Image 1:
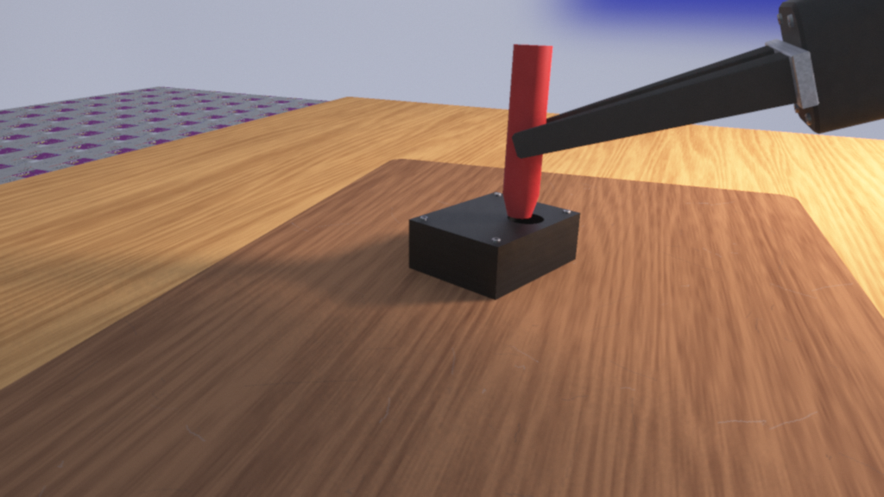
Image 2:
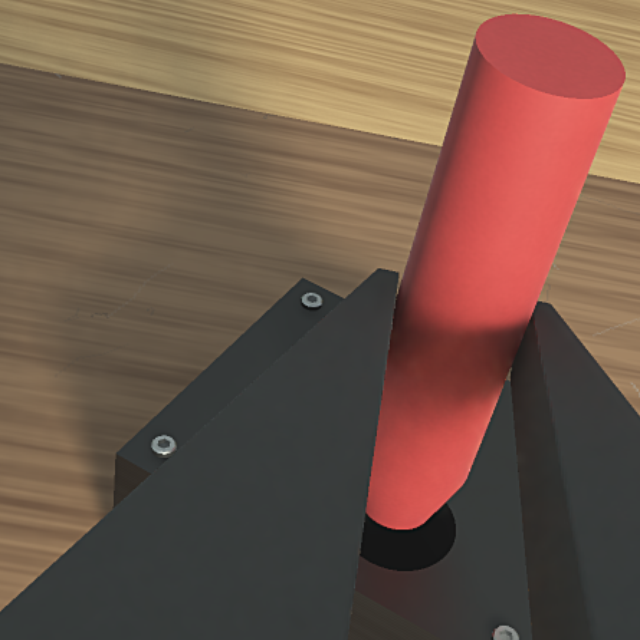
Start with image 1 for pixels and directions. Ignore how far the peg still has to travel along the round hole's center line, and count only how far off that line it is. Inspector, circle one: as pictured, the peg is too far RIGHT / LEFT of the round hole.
Left
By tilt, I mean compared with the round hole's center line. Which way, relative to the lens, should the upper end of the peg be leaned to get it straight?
Toward the lens
